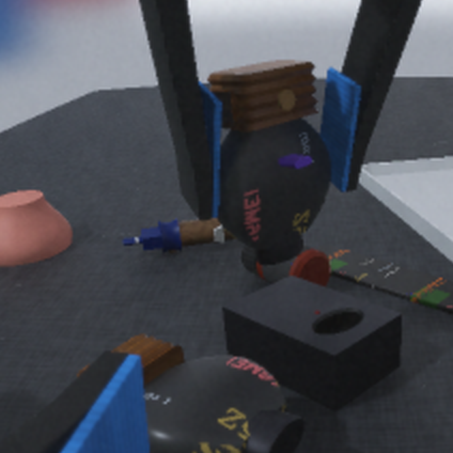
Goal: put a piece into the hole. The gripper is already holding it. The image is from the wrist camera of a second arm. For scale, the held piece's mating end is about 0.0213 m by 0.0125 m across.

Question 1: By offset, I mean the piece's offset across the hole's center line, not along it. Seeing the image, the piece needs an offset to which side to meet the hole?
The right

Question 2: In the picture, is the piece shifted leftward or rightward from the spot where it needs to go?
It's shifted leftward.

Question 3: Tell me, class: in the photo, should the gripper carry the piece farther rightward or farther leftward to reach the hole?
It should carry it farther rightward.

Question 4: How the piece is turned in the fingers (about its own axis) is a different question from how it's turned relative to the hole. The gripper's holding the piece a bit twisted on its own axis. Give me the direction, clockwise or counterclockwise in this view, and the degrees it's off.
Counterclockwise, 17°

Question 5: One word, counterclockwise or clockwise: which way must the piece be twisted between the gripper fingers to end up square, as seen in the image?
clockwise

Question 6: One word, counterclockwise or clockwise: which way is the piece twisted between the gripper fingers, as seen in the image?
counterclockwise

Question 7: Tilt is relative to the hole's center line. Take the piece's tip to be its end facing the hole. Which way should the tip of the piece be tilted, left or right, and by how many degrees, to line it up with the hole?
Left, 3 degrees

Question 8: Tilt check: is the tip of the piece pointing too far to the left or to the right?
right

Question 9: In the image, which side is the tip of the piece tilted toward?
Right

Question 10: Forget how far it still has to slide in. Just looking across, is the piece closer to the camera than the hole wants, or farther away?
farther away

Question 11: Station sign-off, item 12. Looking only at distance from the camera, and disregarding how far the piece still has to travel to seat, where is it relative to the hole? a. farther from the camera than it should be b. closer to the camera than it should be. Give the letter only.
a
